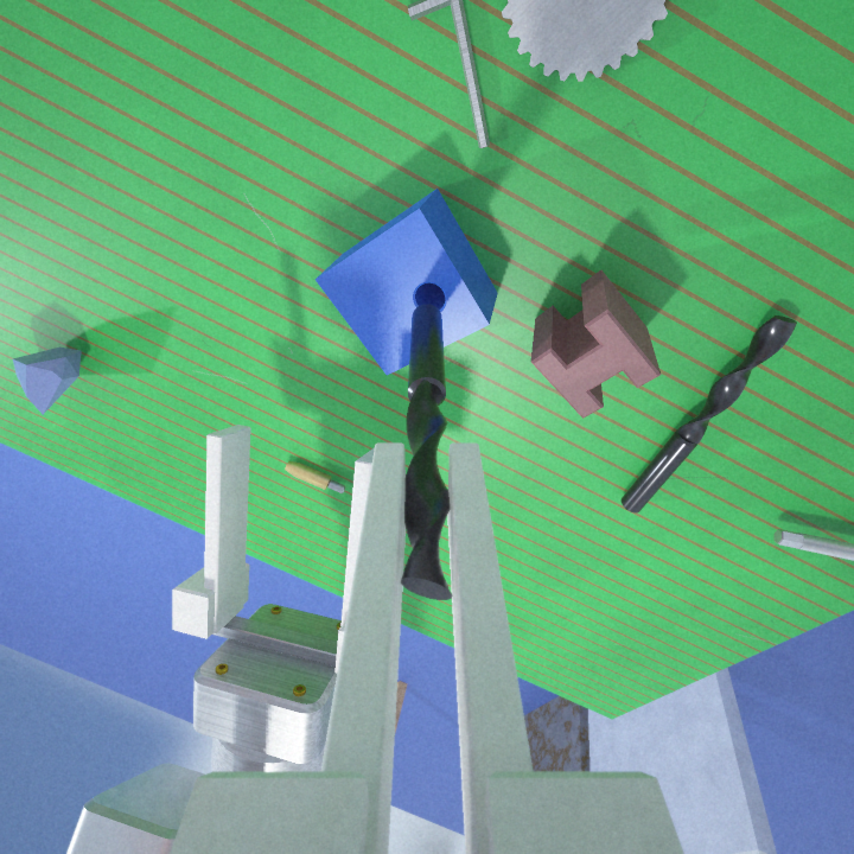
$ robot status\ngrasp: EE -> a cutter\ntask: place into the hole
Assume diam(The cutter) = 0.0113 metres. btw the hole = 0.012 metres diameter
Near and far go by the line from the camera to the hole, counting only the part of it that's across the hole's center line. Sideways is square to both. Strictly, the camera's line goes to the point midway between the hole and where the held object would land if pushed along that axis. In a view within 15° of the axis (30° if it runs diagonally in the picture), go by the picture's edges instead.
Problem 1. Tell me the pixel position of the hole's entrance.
(429, 298)
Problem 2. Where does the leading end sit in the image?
(426, 316)
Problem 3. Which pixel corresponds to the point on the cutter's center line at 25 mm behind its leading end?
(426, 349)
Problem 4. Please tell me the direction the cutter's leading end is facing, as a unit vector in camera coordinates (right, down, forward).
[0.00, -0.62, 0.79]
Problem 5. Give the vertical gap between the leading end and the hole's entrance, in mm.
9.8
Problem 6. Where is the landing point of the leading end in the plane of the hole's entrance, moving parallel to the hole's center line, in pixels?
(432, 306)
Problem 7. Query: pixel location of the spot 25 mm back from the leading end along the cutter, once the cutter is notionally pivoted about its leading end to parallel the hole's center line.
(410, 348)
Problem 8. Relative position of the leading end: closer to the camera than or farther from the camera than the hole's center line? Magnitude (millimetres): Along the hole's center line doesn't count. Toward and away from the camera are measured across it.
2.2 mm farther
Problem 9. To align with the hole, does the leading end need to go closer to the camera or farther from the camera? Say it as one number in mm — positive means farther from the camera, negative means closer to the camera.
-2.2
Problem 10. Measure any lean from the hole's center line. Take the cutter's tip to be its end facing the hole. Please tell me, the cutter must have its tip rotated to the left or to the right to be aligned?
To the right.
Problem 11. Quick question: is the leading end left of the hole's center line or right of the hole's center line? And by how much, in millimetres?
2.2 mm right
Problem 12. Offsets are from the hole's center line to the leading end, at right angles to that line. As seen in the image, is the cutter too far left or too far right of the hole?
Too far right
